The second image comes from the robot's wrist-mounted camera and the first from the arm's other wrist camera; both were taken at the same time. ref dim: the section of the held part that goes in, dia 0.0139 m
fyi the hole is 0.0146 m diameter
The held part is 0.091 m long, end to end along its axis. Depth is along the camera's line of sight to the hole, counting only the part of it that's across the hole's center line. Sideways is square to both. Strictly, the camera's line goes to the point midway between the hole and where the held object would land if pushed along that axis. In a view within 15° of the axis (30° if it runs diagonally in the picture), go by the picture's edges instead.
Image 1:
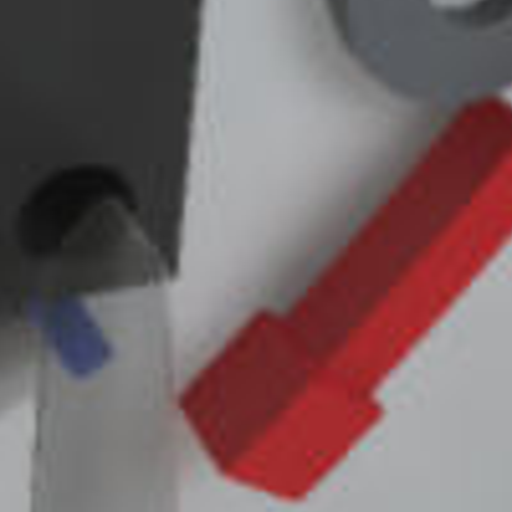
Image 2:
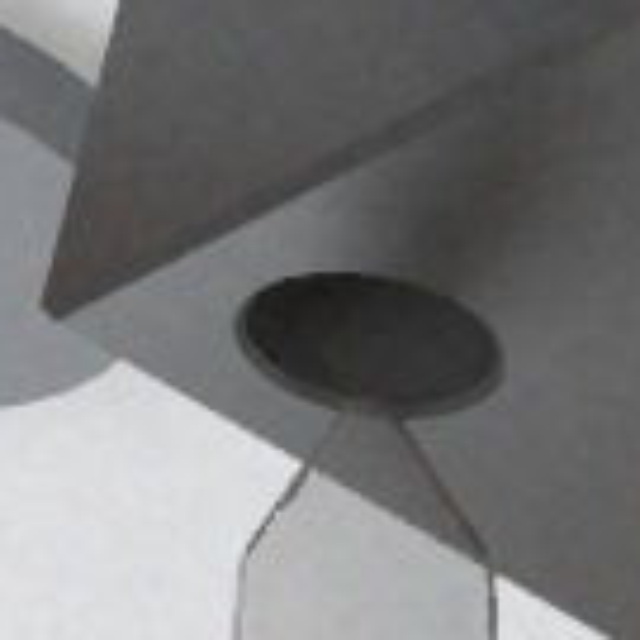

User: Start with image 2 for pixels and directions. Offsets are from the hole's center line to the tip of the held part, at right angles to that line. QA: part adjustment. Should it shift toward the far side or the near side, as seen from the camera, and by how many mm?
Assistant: Near side, 3.9 mm

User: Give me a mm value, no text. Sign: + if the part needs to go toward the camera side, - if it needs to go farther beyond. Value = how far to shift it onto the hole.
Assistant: 3.9

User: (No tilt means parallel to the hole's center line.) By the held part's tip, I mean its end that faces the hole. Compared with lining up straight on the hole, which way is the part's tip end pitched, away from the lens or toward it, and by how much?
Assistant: Away from the lens, 20°

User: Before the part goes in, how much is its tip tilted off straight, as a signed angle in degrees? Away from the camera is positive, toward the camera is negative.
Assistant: +20°

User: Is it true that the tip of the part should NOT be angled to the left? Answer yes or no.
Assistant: yes

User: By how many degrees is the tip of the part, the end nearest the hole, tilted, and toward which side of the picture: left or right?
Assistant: 6° to the left

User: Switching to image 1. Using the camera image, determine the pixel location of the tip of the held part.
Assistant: (107, 205)

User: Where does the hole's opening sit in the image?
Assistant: (78, 217)

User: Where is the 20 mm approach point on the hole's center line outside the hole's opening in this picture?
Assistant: (137, 316)

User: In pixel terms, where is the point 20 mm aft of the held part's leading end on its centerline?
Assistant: (106, 326)

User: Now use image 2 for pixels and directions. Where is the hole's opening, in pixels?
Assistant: (368, 348)

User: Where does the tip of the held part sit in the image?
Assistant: (367, 419)

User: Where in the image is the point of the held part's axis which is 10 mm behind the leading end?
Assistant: (366, 552)

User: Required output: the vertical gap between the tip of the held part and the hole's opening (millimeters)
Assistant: 2.3 mm

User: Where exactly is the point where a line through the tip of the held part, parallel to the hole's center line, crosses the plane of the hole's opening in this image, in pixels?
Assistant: (373, 383)

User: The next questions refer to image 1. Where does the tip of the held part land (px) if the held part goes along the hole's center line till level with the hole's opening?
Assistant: (100, 195)

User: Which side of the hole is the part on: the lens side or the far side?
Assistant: the lens side

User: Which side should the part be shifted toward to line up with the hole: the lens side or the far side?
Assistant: the far side

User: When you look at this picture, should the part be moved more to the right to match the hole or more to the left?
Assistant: left

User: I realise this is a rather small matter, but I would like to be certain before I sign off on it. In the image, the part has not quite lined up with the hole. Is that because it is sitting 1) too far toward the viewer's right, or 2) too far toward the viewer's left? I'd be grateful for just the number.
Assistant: 1
